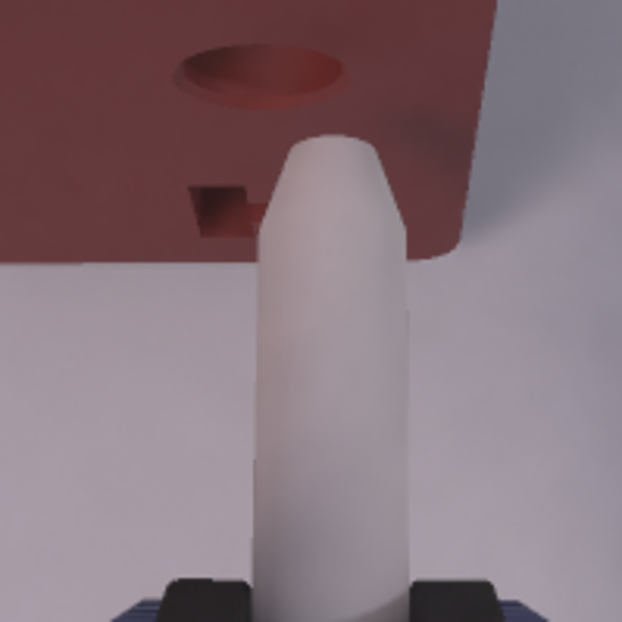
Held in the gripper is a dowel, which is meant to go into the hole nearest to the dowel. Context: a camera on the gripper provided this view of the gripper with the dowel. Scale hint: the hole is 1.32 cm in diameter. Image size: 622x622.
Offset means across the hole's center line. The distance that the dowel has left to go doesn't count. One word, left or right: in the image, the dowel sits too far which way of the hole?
right

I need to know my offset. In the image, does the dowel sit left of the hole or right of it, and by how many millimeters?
Right of it, 5.8 mm

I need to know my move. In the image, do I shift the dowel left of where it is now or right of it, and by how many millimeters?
Left of it, 5.8 mm

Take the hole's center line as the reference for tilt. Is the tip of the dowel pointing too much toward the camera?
No

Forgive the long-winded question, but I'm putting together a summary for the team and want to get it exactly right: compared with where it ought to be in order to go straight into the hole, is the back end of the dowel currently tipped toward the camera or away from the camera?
Toward
